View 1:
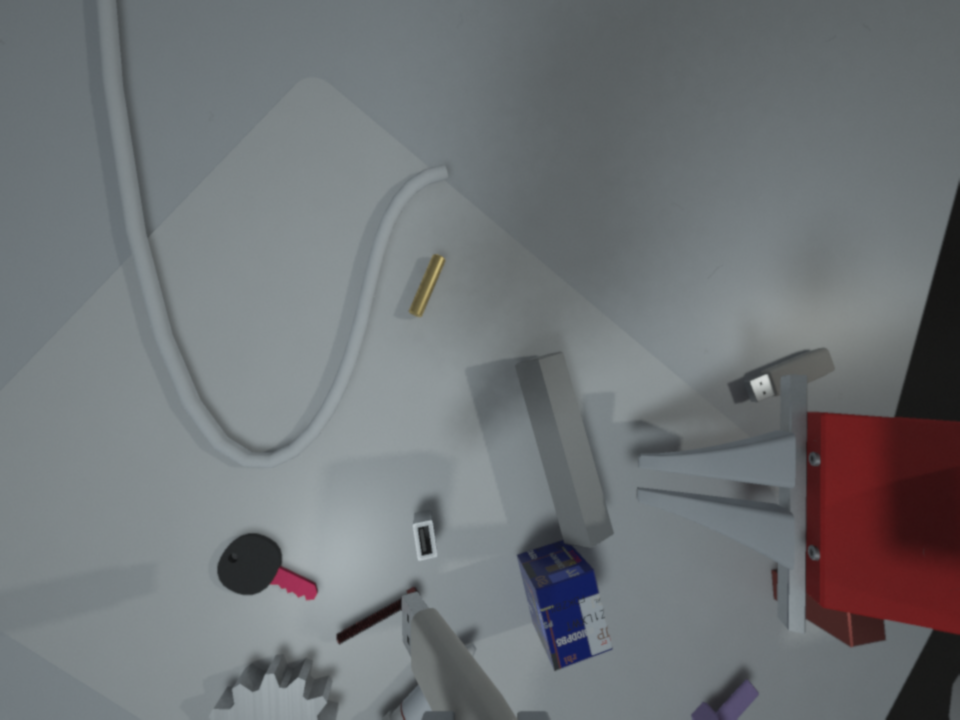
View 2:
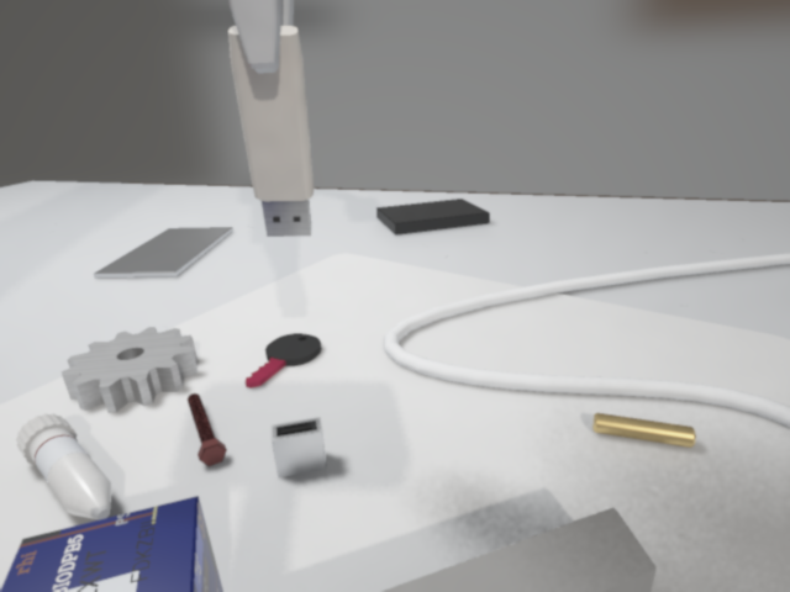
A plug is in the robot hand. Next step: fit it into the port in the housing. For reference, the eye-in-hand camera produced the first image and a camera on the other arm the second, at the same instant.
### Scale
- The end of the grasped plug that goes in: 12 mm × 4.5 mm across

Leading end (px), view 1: (409, 616)
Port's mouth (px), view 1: (425, 540)
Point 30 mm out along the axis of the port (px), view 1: (426, 574)
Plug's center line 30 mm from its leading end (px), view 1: (453, 686)
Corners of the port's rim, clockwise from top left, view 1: (417, 527), (428, 524), (433, 553), (421, 556)
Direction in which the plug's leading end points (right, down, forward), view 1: [-0.46, 0.09, 0.88]
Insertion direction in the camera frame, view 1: [-0.15, 0.04, 0.99]
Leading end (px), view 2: (289, 232)
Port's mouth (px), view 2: (296, 428)
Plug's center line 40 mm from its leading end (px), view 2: (270, 83)
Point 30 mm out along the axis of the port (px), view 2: (284, 345)
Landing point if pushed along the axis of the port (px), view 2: (313, 417)
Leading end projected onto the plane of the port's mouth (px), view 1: (413, 529)

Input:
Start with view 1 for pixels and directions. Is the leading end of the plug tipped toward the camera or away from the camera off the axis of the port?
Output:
Away

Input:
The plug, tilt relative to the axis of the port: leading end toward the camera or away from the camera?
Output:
Away

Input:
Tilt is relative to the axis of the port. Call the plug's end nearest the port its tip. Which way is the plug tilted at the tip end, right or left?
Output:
Left

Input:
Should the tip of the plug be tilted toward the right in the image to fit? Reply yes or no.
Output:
yes

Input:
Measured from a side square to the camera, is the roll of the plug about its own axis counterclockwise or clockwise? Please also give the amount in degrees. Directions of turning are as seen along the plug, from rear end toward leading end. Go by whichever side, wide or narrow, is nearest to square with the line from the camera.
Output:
Clockwise, 30°

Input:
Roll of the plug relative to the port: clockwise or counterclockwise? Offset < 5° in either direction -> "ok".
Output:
Clockwise

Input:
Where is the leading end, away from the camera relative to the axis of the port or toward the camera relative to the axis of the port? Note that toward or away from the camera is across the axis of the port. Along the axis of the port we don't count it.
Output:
Toward
